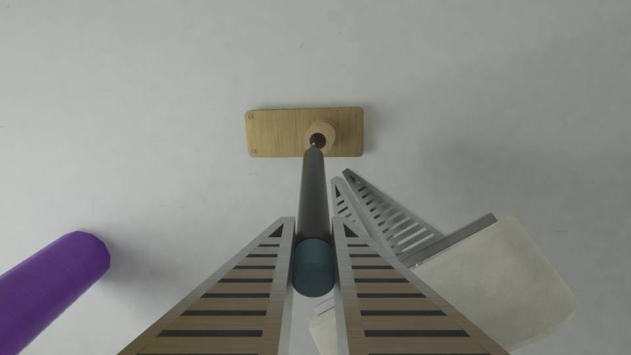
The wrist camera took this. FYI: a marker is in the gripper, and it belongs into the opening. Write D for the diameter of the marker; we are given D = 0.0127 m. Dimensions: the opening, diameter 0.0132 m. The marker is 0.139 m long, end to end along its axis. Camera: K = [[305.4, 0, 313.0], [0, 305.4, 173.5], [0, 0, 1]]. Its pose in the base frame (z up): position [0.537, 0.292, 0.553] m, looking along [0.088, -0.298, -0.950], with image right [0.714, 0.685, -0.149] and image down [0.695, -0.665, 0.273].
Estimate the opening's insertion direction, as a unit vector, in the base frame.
[0.00, 0.00, -1.00]
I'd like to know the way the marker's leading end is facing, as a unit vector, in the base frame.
[-0.18, -0.02, -0.98]
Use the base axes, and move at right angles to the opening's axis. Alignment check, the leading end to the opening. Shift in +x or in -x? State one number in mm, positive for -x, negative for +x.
-1.3
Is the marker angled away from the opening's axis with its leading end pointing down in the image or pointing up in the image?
up
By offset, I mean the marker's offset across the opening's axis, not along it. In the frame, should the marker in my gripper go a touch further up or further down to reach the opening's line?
down
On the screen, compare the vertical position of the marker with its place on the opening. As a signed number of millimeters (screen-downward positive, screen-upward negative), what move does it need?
+1.9 mm
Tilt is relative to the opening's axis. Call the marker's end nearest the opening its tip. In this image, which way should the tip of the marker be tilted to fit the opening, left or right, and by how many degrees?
Right, 9 degrees
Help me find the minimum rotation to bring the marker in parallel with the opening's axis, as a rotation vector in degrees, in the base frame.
[1, -10, 0]
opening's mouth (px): (317, 141)
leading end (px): (313, 143)
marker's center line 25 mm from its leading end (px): (313, 155)
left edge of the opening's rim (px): (309, 140)
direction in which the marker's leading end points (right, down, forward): [0.00, -0.38, 0.93]
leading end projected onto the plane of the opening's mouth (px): (317, 138)
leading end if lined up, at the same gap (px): (313, 146)
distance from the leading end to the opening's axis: 1.9 mm
